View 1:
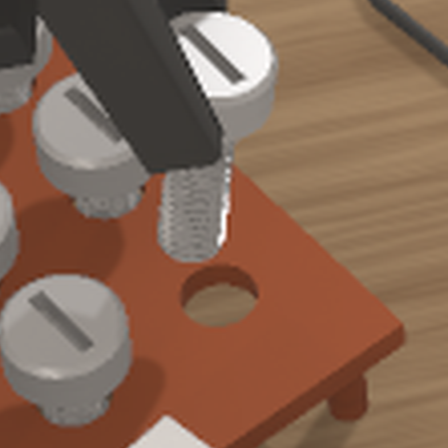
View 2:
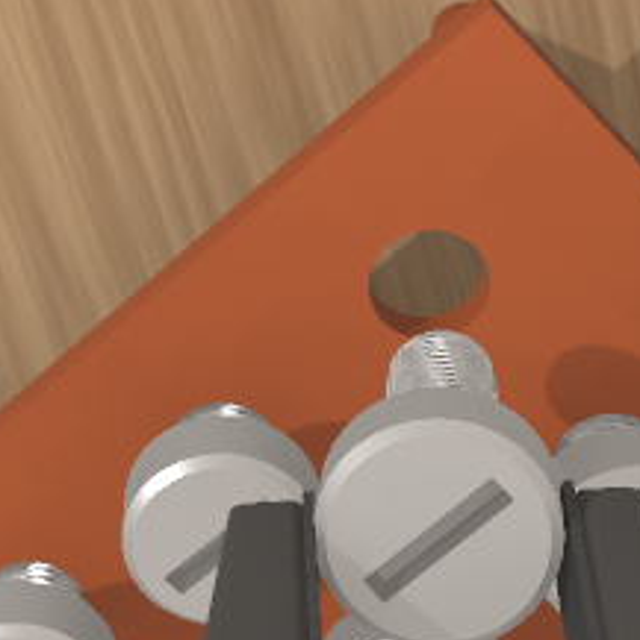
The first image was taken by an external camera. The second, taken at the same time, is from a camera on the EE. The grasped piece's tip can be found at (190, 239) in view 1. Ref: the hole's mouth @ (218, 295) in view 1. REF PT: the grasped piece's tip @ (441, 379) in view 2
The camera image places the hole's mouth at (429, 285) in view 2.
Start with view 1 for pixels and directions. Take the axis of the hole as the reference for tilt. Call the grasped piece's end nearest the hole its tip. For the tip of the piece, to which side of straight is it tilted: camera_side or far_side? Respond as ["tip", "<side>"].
["tip", "camera_side"]

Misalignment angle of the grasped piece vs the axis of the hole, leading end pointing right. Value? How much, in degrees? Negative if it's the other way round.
-10

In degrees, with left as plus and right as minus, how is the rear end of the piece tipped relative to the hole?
-10°
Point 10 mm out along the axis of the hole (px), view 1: (211, 244)
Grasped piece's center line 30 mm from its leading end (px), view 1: (211, 63)
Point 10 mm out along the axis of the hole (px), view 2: (440, 342)
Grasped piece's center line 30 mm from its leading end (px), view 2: (437, 531)
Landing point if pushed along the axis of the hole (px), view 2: (429, 314)
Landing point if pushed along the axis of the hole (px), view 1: (198, 296)
